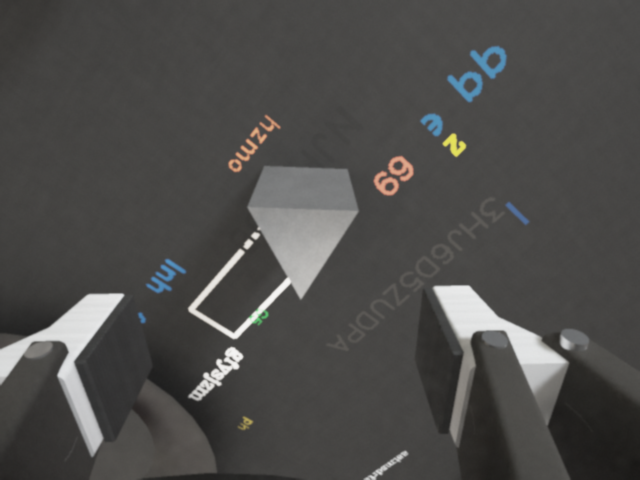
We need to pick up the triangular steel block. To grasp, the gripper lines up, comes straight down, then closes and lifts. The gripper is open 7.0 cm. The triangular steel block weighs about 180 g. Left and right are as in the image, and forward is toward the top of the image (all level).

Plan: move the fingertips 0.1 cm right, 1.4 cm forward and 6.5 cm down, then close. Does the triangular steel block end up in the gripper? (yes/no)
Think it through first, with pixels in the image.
Open fingertips: (204, 193) and (384, 189)
Their height above the table: 0.5 cm
Way in: clear.
The fingers overlap it by 3.8 cm from their tips.
Width at the pads: 3.2 cm
Once gripped, the pads press on it head-on.
Weight: about 180 g
Center of mass: (304, 214), 0.5 cm horizontally from the middle of where it's gripped
The pads can hold that.
Answer: yes

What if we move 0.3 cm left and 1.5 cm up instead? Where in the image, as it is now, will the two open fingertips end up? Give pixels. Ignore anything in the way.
(106, 375) and (422, 368)

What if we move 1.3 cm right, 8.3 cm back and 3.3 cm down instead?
(243, 436) and (408, 432)

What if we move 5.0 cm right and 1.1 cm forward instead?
(341, 293) and (626, 286)

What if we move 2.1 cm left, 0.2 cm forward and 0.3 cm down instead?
(65, 318) and (336, 312)
